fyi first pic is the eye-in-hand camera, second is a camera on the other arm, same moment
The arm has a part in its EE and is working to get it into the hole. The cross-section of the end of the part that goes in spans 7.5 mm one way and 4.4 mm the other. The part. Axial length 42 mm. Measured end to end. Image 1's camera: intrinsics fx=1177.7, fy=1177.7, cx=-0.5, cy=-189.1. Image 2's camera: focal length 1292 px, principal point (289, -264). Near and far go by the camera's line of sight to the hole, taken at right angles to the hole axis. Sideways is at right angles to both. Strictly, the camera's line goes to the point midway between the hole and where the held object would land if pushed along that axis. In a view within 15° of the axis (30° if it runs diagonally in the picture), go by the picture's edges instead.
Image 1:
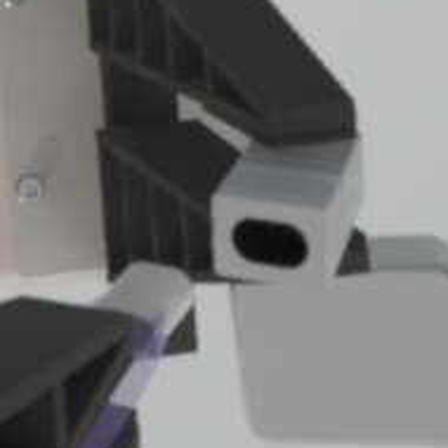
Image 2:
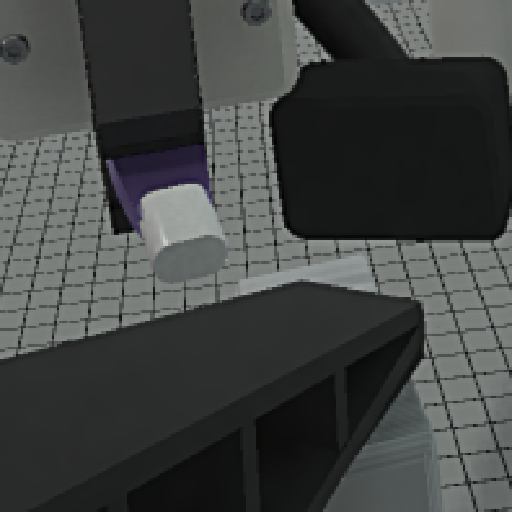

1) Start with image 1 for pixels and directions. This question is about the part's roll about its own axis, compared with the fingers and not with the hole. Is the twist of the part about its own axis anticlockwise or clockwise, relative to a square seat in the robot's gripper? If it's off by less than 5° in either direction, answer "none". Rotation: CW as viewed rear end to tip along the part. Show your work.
Across its tip, its midline runs from (127, 278) to (194, 292)
Square in the fingers, that would run from (127, 278) to (194, 292)
So it's rolled about 0°
So: none
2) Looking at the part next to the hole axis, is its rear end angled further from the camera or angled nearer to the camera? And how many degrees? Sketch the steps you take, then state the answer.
Tip at (160, 285)
10 mm back along its center line: (117, 335)
If it were straight, that would be at (126, 335)
The difference has a component of 6.2 px further from the camera
At about 9.04 px/mm, that's 6.2 / 9.04 = 0.7 mm
Its rear end leans asin(0.7 / 10) = 4° that way, so its tip points nearer to the camera
So: 4° further
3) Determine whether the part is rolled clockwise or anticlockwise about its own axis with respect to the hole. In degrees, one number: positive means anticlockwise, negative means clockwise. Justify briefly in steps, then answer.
Across its tip, its midline runs from (127, 278) to (194, 292)
Matched to the hole, that would run from (127, 277) to (194, 293)
So it's rolled about 1° anticlockwise
So: 1
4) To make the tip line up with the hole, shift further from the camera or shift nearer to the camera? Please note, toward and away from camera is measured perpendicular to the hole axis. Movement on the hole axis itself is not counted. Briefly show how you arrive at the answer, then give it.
Tip at (160, 285), hole at (269, 243)
Gap along the axis ≈ 7.5 mm
Pushed straight in, it lands at (182, 252)
Its miss has a component of 57.5 px further from the camera
Scale that way ≈ 8.39 px/mm
Offset = 57.5 / 8.39 = 6.9 mm
So: nearer
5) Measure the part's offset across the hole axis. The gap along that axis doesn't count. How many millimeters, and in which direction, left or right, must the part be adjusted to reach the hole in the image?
7.0 mm, right
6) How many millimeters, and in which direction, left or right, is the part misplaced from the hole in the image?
7.0 mm, left
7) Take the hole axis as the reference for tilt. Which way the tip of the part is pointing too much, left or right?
It points too much to the right.
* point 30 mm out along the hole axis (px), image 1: (183, 406)
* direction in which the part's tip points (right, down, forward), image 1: [0.52, -0.13, 0.84]
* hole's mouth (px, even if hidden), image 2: (306, 311)
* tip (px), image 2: (191, 259)
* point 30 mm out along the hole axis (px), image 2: (259, 149)
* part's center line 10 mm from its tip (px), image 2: (172, 203)
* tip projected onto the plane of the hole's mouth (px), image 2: (198, 307)
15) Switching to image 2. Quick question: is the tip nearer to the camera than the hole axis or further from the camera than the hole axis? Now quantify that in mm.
3.3 mm nearer
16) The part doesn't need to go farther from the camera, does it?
Yes, it does.
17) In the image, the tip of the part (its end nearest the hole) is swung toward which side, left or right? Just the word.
right
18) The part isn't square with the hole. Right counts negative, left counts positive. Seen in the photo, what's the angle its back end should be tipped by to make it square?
-6°
